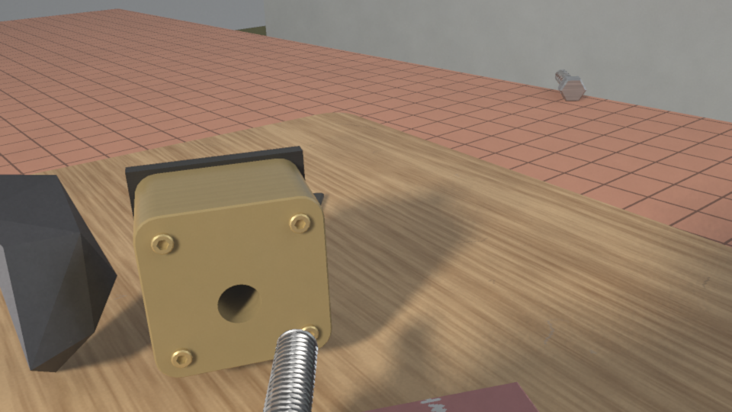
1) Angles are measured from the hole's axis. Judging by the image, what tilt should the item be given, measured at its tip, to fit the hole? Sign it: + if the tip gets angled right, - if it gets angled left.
-16°
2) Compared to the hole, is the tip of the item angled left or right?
Right.
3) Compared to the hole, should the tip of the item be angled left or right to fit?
Left.
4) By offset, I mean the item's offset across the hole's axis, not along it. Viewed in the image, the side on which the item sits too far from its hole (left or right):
Right
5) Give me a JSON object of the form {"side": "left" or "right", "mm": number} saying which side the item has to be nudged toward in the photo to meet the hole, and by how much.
{"side": "left", "mm": 8}
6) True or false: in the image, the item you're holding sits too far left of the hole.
False
